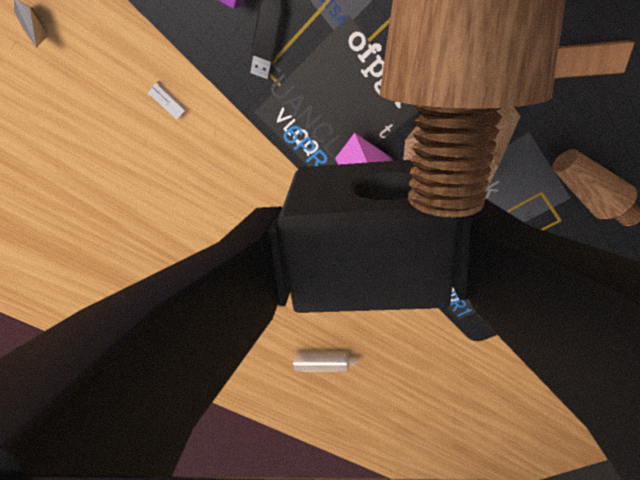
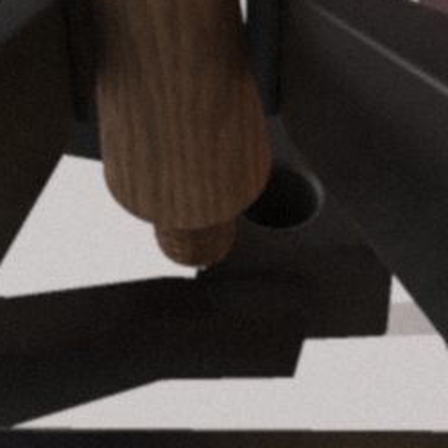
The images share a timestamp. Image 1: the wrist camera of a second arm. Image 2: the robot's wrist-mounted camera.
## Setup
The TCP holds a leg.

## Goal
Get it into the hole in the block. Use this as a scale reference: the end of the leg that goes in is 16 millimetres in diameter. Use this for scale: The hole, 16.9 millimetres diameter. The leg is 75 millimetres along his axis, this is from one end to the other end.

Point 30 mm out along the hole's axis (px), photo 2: [271, 81]
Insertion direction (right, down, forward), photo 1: [0.09, 0.86, 0.51]
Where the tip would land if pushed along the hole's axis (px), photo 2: [196, 242]
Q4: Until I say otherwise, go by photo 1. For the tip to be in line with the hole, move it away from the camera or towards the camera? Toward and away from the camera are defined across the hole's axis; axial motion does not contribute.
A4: Away
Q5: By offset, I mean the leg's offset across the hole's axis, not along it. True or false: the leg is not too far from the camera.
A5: True
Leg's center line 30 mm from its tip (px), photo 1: [467, 43]
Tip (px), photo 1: [445, 202]
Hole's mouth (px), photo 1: [386, 184]
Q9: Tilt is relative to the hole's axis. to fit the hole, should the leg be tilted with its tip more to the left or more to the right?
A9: right
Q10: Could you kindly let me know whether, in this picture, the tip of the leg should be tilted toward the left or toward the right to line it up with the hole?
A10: The tip should be tilted toward the right.
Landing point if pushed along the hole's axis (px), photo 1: [444, 212]
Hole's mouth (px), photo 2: [276, 193]
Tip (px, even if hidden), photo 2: [195, 234]
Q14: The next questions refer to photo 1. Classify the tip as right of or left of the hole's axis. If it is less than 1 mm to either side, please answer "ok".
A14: Right
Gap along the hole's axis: 2.4 mm
